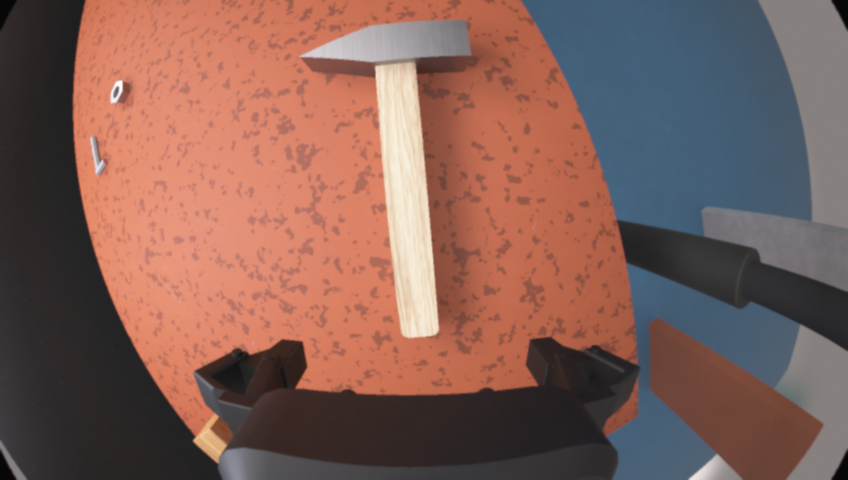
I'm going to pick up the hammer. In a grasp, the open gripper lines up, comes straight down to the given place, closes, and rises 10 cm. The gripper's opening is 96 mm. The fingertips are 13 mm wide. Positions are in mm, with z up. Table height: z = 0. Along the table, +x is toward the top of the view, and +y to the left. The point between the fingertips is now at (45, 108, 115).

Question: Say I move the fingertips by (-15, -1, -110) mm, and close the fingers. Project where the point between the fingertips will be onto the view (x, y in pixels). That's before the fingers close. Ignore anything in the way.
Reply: (416, 299)

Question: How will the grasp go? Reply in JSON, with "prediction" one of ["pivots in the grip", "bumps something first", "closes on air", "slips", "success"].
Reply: {"prediction": "pivots in the grip"}
